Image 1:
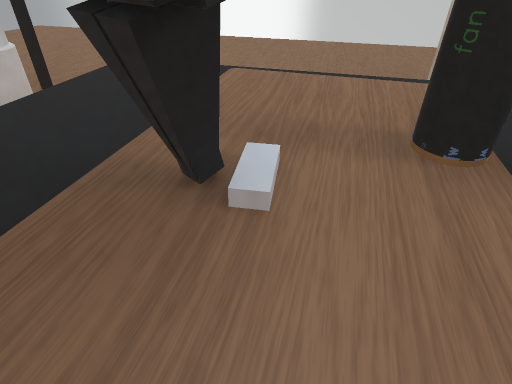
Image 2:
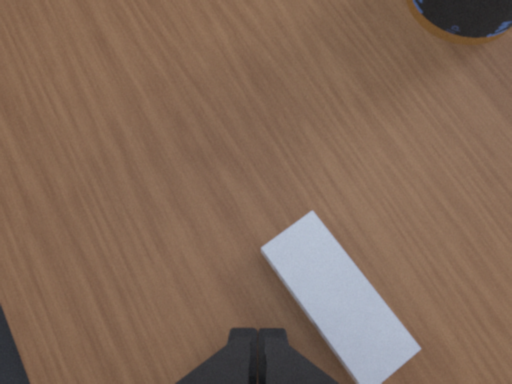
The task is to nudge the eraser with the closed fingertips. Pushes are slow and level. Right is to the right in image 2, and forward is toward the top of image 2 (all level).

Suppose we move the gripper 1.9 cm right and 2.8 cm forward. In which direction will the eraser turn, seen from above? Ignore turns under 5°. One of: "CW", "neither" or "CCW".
CW

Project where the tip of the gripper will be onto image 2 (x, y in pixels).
(309, 274)

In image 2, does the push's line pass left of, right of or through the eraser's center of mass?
Left of it

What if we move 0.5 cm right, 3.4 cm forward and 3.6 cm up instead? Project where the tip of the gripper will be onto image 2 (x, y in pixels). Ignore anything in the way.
(274, 243)

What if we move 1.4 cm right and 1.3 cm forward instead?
(297, 317)

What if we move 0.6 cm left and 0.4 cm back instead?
(240, 370)

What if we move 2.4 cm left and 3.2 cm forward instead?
(192, 264)
